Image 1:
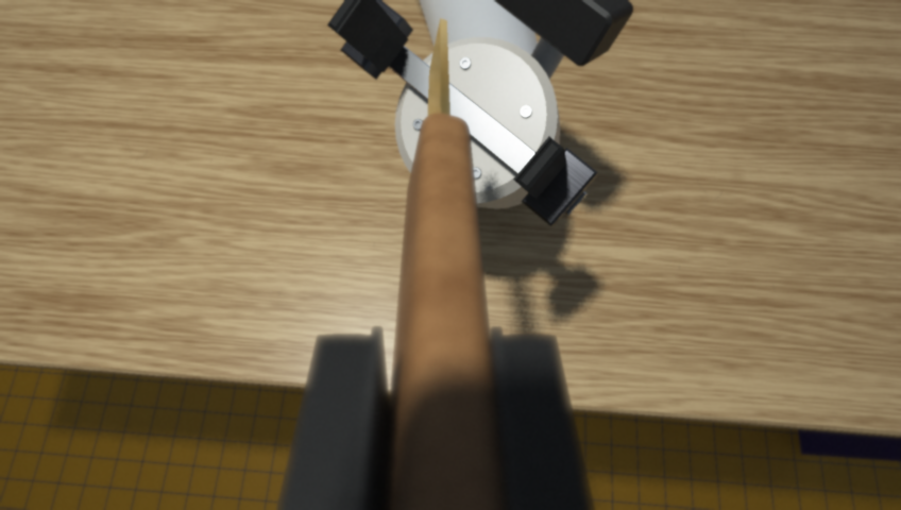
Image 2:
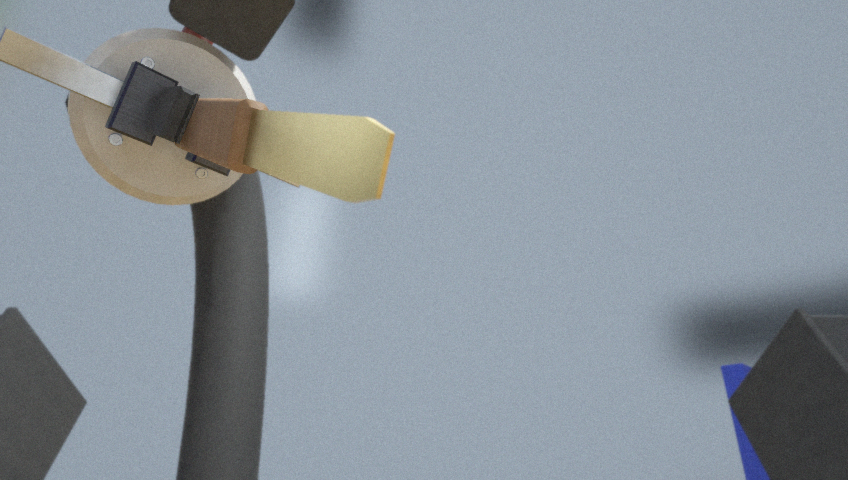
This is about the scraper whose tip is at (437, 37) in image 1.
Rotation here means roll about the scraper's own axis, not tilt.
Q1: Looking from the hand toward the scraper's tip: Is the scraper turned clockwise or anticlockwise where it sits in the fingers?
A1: Clockwise
